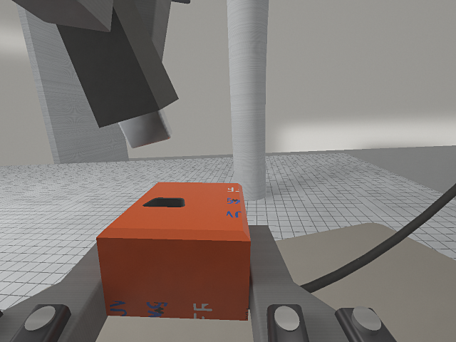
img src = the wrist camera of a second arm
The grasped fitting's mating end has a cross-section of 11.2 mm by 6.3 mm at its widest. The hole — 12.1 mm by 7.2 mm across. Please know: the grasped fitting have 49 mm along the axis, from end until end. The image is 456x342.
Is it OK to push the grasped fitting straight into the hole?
No. Tilt the grasped fitting's tail end 19° right and 7° away from the camera, pivoting on its tip. Turn it 6° counterclockwise, as seen from its tail end. Shift the grasped fitting 2.2 mm right and 6.9 mm away from the camera. Then push it straight in.
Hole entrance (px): (166, 202)
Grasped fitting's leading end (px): (154, 139)
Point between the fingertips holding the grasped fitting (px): (107, 50)
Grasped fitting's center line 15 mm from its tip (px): (128, 79)
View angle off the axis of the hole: 69°
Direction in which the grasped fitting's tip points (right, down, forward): [0.28, 0.87, 0.40]
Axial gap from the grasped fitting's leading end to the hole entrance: 19.8 mm
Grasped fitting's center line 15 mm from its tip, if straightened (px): (150, 77)
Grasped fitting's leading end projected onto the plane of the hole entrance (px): (159, 211)
